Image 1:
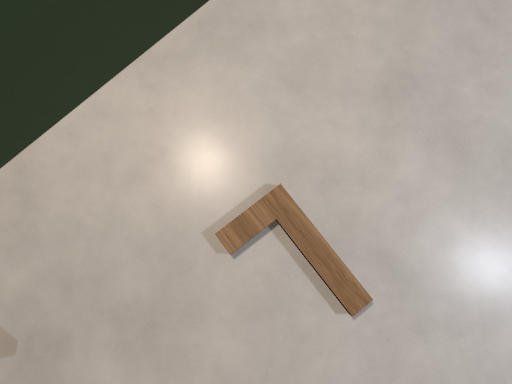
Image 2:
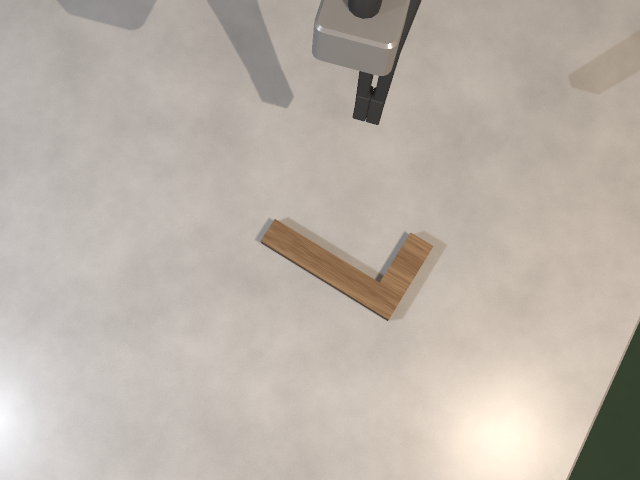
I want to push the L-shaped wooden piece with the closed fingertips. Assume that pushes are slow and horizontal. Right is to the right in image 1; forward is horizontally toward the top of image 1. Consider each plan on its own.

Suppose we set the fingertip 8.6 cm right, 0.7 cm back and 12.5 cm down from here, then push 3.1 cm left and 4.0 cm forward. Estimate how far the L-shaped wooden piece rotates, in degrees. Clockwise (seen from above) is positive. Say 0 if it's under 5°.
0

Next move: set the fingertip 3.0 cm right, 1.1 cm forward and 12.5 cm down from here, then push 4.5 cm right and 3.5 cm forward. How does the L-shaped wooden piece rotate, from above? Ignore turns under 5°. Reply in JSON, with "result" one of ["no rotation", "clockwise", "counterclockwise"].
{"result": "counterclockwise"}

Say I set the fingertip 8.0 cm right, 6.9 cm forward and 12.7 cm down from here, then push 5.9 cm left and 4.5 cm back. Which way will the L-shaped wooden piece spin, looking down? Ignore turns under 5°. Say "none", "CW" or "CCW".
CW

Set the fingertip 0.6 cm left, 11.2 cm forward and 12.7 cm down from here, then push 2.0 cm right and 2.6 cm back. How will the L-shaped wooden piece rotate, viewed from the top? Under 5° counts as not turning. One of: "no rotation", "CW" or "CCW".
no rotation

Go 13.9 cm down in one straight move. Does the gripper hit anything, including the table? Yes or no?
Yes
